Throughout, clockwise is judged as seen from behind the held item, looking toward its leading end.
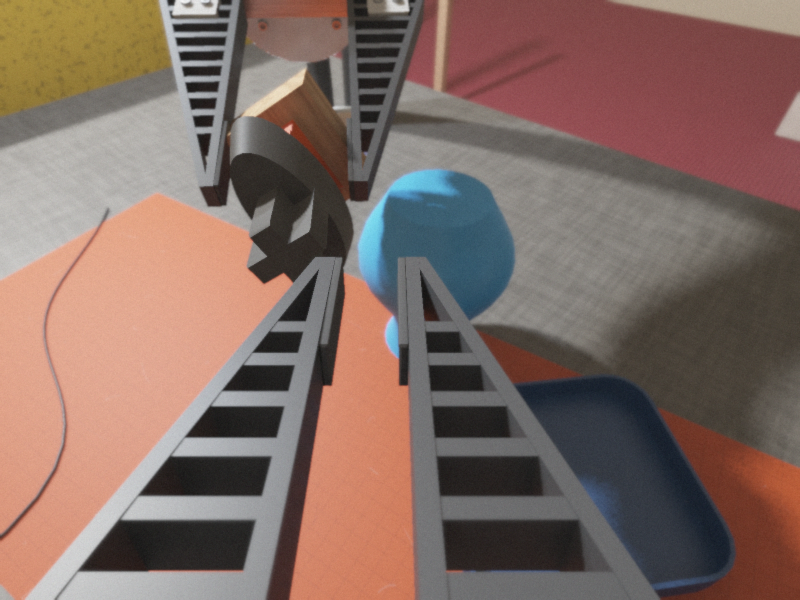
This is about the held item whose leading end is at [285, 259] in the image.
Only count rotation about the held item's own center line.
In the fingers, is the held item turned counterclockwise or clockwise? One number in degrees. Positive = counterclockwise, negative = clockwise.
-31
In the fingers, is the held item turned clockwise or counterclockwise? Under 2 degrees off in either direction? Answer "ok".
clockwise
